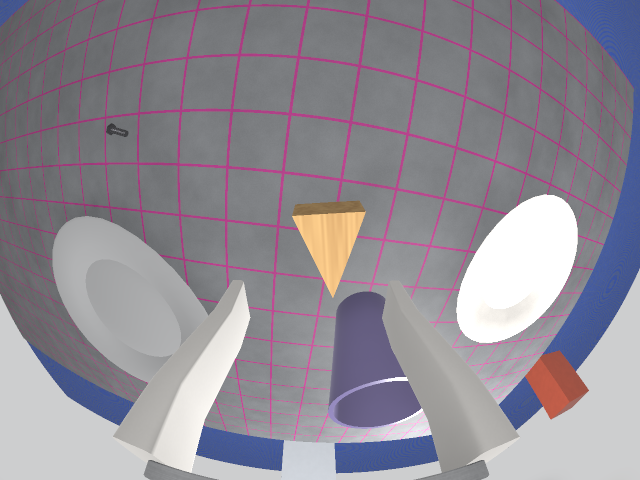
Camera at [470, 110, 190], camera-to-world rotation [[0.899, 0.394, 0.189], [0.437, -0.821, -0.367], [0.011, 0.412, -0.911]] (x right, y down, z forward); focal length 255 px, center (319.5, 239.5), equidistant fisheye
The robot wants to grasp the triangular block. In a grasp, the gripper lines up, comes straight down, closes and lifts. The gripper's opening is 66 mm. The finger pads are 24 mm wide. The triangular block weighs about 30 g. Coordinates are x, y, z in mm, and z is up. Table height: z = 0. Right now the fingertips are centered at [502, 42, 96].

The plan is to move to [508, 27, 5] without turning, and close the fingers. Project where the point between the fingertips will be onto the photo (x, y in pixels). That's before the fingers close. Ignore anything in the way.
[313, 248]

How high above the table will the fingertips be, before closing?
5 mm

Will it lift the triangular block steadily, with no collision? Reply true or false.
true

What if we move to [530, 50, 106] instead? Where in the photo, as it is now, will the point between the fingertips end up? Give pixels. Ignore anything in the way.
[379, 322]

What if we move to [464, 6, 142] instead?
[192, 395]

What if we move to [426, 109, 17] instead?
[255, 107]
